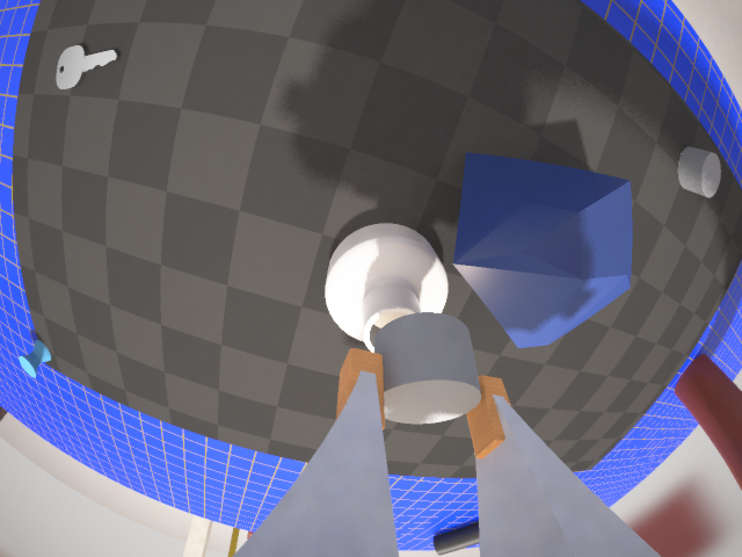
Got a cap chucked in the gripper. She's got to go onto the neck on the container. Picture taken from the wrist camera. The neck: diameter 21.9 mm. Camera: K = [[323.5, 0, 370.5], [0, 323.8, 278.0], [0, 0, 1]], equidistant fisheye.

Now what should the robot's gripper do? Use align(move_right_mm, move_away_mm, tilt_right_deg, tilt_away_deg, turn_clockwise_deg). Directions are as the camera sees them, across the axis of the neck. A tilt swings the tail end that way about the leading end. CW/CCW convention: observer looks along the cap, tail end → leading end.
align(-7.5, 5.9, 8, -16, 0)
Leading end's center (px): (422, 342)
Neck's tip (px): (395, 334)
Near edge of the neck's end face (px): (388, 309)
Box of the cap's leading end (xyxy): [374, 311, 469, 366]
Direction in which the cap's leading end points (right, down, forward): [0.02, -0.69, 0.72]
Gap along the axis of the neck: 1.5 cm
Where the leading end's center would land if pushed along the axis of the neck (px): (413, 315)
